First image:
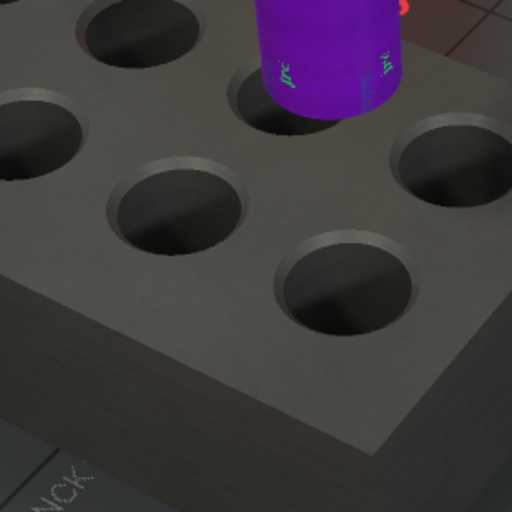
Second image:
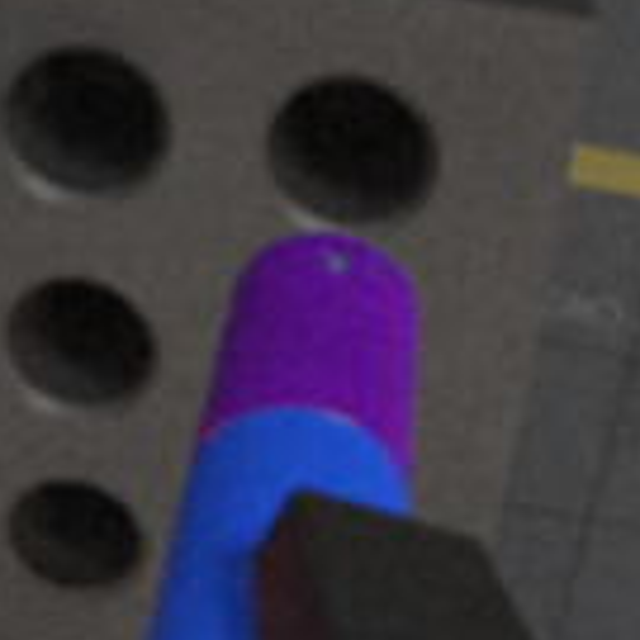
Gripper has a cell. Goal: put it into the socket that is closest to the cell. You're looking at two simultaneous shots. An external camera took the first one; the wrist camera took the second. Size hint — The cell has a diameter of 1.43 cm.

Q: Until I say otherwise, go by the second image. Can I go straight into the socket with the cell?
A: Yes. It's lined up and straight, so push it straight in.
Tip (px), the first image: (332, 76)
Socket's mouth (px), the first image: (347, 281)
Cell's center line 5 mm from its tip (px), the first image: (329, 37)
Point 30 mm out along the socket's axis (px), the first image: (332, 76)
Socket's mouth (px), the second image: (346, 157)
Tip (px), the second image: (323, 314)
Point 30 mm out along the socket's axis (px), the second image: (324, 314)
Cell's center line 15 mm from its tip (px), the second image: (307, 418)
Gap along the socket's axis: 29.9 mm
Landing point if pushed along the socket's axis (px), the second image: (345, 157)
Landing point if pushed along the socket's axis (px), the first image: (347, 280)

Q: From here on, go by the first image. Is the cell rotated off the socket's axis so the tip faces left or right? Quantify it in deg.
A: 0°

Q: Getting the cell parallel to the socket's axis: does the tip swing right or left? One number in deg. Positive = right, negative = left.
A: 0
